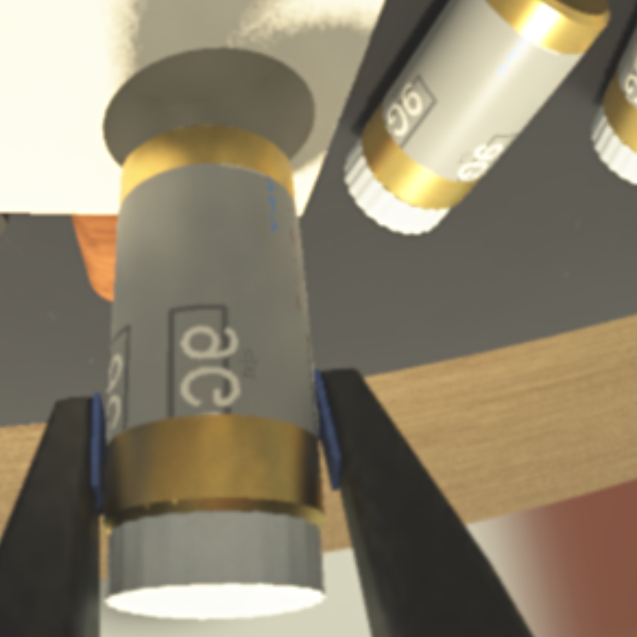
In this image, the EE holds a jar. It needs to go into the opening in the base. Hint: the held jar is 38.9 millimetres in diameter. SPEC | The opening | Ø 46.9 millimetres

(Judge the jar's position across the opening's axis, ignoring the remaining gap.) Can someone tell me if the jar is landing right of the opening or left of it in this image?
It's landing left of it.

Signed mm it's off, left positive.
2 mm

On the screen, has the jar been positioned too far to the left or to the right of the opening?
It has been positioned too far to the left.

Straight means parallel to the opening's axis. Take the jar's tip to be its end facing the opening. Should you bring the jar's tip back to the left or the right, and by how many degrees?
The left, 5°

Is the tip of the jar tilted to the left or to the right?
The tip is tilted to the right.

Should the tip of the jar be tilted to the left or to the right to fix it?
The tip should be tilted to the left.

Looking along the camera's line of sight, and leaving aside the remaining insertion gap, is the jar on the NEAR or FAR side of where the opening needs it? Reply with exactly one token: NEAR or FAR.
FAR
